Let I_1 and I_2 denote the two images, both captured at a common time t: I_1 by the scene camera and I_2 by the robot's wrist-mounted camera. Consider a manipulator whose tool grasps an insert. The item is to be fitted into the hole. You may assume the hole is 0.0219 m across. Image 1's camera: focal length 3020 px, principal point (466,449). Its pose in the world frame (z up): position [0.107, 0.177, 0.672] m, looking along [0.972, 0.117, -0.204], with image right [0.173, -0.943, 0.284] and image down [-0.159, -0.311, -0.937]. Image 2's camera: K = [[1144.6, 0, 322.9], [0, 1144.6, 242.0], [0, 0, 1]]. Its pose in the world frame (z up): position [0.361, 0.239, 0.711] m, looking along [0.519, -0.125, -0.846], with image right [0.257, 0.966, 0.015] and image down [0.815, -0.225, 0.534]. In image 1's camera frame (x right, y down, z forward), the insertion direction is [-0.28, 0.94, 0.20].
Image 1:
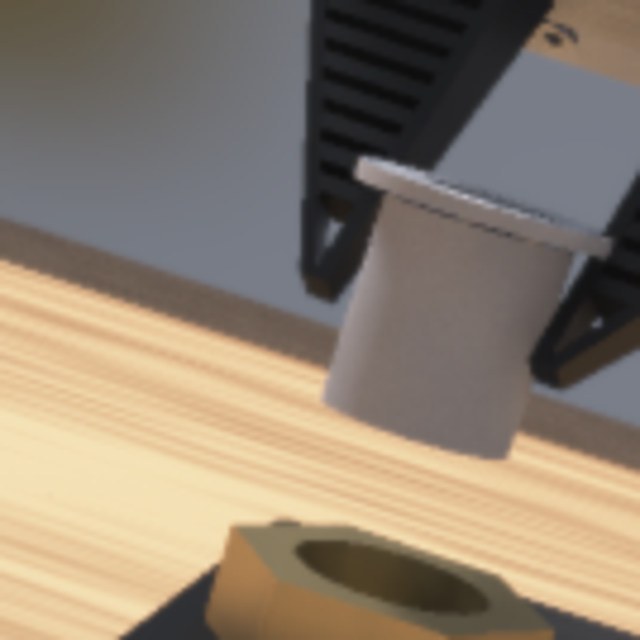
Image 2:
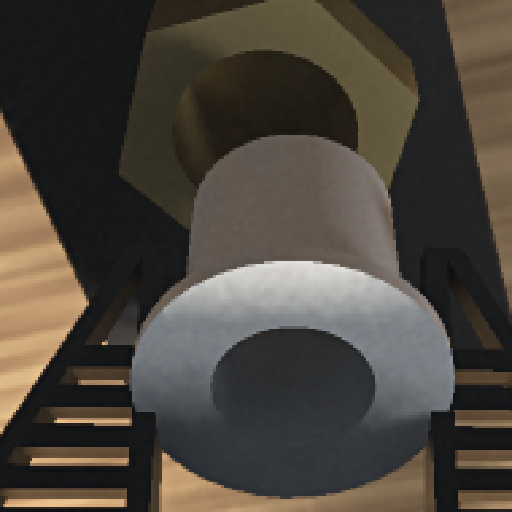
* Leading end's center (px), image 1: (414,428)
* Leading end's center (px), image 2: (292,219)
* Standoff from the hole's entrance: 16 mm
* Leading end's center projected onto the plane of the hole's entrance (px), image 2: (293,150)
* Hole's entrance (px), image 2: (266,137)
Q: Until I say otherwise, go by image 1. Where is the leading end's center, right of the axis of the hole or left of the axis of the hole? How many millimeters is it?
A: Left, 2 mm
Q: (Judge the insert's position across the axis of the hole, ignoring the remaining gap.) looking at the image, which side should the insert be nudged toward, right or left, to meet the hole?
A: right
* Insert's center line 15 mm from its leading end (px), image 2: (293,309)
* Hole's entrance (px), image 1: (392,576)
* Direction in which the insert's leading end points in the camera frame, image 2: [-0.02, -0.59, 0.80]
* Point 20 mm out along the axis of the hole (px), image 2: (260,226)
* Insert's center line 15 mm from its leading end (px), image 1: (457,296)
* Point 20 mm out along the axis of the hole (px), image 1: (444,402)
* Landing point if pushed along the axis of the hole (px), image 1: (373,564)
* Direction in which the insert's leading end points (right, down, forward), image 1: [-0.31, 0.94, 0.13]
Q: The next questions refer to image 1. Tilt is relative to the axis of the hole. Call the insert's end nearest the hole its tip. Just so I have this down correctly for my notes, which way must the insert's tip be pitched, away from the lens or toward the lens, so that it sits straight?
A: Away
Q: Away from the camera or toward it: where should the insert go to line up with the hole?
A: Toward it
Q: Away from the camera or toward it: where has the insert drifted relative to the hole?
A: Away from it
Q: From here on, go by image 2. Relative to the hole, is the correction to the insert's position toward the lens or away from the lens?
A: Toward the lens
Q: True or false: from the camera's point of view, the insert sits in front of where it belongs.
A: False
